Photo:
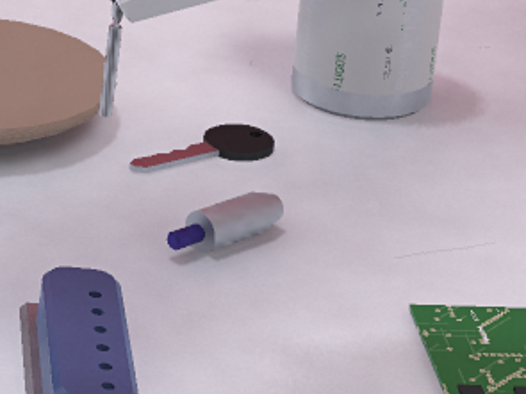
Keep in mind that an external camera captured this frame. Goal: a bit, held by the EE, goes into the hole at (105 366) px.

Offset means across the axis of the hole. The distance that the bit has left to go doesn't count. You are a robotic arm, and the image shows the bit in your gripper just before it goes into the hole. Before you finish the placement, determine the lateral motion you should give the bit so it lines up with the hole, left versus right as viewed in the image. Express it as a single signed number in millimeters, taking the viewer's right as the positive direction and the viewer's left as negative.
+8.9 mm
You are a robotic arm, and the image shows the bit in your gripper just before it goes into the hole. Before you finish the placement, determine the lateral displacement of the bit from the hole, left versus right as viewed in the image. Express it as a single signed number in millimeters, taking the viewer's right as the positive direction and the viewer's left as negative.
-8.9 mm
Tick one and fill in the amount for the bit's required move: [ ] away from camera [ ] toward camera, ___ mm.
Toward camera, 4.6 mm
